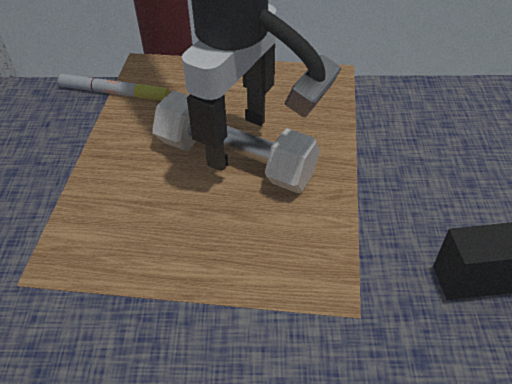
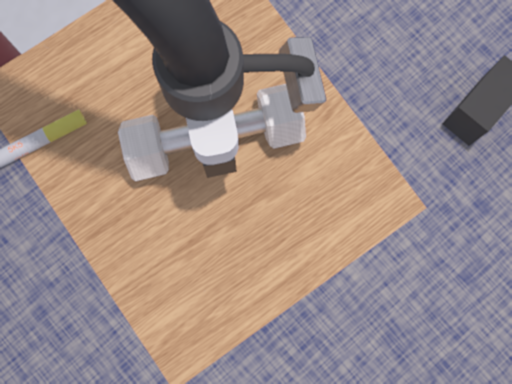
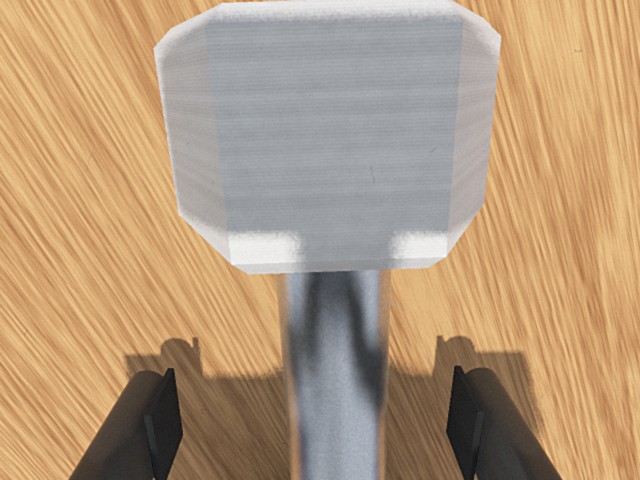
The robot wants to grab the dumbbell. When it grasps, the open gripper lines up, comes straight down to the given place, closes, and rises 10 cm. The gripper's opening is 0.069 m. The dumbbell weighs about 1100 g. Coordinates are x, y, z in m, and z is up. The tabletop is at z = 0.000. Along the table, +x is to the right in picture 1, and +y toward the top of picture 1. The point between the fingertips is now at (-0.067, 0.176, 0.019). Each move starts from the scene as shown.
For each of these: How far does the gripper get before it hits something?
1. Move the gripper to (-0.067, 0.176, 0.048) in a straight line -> All the way
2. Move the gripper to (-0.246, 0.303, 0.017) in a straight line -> About 0.040 m
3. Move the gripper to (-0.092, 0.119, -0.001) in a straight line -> About 0.030 m
